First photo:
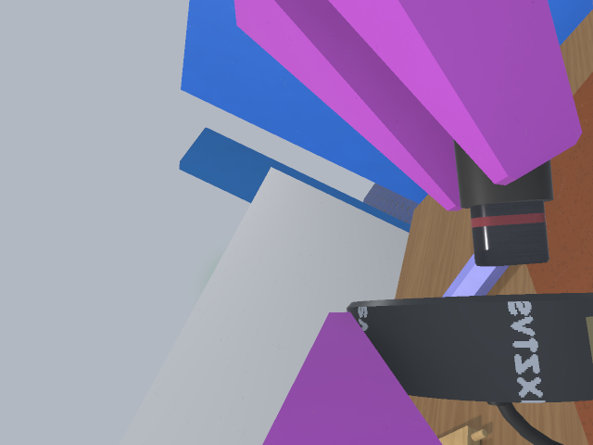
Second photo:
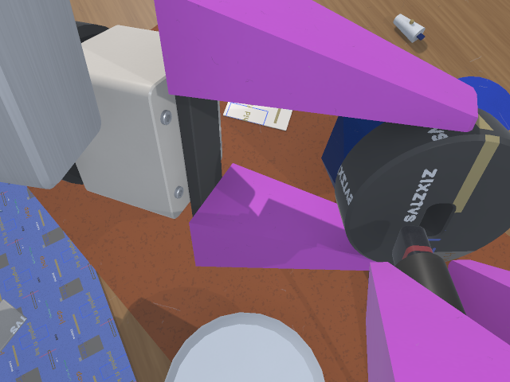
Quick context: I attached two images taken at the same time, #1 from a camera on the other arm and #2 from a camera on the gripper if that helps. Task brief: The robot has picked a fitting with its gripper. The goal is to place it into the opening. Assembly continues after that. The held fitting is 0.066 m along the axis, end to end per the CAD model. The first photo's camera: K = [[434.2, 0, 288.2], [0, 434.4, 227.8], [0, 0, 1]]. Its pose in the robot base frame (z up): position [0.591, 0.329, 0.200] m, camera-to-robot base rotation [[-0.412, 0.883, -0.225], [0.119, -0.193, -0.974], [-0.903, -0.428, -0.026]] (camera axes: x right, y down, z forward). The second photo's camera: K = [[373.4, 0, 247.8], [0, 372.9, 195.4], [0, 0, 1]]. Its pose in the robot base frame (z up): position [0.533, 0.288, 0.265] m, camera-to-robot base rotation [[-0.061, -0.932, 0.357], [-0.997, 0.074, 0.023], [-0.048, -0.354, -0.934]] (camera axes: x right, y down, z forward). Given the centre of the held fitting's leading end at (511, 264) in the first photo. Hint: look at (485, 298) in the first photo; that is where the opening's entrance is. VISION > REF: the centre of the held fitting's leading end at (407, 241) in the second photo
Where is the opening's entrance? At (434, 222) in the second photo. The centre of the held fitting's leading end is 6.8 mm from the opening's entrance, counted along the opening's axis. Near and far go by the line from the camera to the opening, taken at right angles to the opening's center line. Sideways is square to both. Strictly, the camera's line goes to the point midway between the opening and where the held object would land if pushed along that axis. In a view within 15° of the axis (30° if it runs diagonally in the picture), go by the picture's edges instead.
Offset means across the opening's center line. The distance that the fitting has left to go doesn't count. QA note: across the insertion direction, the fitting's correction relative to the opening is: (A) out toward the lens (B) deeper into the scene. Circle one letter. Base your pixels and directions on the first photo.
B
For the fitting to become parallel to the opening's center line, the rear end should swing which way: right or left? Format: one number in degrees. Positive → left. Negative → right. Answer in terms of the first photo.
+1
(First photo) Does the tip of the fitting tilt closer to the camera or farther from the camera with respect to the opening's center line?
Farther
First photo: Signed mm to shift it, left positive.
6.1 mm
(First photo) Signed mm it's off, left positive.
-6.1 mm
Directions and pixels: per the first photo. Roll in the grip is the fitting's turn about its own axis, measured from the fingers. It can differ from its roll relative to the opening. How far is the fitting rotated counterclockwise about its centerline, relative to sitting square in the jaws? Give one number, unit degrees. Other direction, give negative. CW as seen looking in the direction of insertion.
0
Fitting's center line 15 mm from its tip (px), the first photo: (505, 193)
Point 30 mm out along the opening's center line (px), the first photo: (471, 174)
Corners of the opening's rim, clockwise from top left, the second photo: (430, 205), (457, 204), (439, 237), (414, 238)
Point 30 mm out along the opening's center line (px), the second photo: (481, 307)
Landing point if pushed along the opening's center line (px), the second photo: (400, 224)
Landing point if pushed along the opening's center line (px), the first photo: (515, 296)
